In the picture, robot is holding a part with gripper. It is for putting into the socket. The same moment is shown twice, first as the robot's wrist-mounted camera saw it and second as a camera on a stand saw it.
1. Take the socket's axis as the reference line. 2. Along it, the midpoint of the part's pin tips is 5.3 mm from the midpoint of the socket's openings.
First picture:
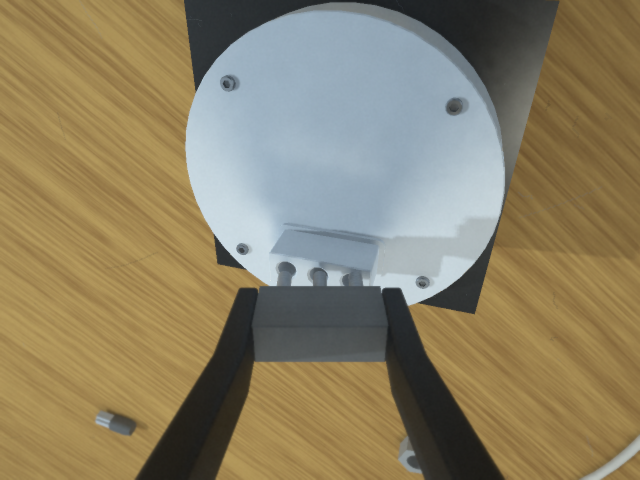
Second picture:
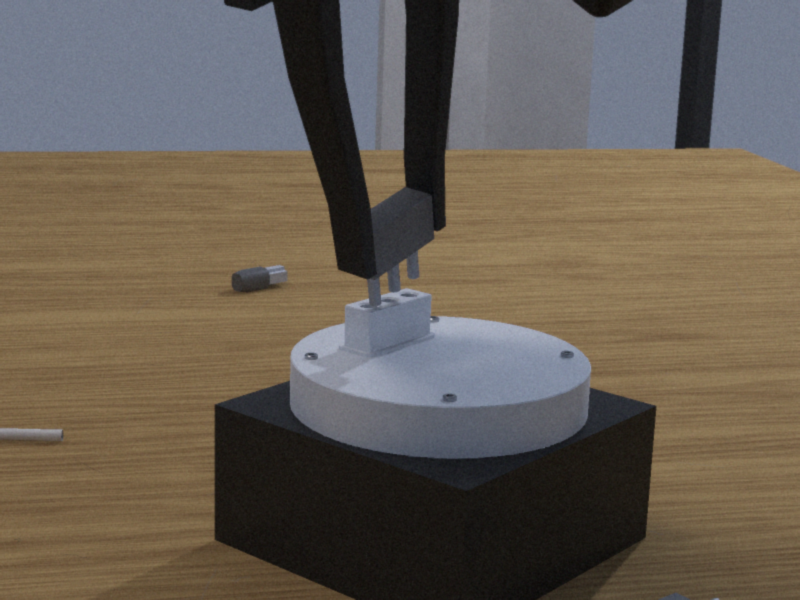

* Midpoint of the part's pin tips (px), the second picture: (394, 289)
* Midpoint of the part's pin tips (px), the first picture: (319, 276)
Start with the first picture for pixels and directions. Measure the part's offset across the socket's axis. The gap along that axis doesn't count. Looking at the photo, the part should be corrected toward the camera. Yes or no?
No
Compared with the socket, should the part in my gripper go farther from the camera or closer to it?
It should go farther from the camera.
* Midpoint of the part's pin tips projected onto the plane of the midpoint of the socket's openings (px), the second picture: (394, 302)
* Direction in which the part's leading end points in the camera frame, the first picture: [0.00, -0.47, 0.88]
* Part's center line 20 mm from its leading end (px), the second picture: (391, 244)
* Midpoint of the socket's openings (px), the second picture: (389, 299)
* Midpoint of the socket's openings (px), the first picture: (318, 276)
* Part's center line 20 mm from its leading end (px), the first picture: (319, 312)
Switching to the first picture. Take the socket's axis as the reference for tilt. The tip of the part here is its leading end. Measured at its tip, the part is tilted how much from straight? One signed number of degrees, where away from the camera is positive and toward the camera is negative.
+10.5°
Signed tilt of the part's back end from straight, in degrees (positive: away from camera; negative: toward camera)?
-10.5°
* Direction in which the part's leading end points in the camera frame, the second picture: [0.07, 0.85, 0.52]
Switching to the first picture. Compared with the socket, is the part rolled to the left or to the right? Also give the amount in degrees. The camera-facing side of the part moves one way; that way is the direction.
1.9° left
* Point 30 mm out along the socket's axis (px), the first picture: (291, 334)
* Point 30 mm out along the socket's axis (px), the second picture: (391, 224)
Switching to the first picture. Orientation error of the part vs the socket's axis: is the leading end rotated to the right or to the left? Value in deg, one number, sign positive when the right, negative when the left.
-13.0
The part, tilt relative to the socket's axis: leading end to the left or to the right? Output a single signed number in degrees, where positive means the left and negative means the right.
13.0
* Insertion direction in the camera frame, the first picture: [0.27, -0.53, 0.80]
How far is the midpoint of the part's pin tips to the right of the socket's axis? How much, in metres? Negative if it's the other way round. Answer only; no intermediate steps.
0.0005
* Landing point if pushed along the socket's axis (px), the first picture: (324, 267)
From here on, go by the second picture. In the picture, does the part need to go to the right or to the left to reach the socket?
It needs to go to the left.
